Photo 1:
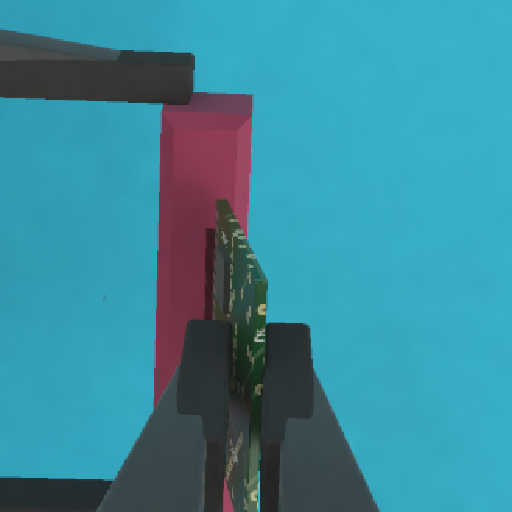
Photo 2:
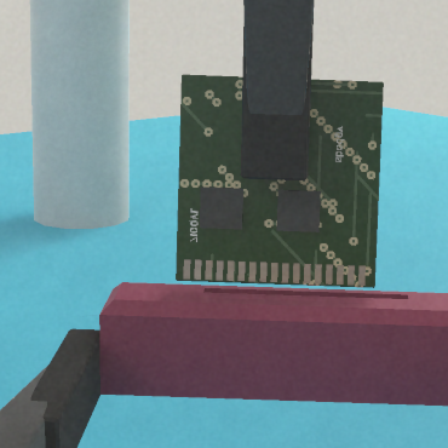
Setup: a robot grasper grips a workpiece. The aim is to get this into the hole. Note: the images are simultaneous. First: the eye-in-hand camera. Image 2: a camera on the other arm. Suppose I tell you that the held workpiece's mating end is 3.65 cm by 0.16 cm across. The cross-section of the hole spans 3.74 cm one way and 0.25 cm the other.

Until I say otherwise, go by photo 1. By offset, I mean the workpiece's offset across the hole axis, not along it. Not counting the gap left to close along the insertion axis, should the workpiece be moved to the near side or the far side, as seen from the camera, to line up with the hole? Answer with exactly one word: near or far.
far
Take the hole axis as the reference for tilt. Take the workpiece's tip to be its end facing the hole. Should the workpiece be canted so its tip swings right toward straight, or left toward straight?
Right
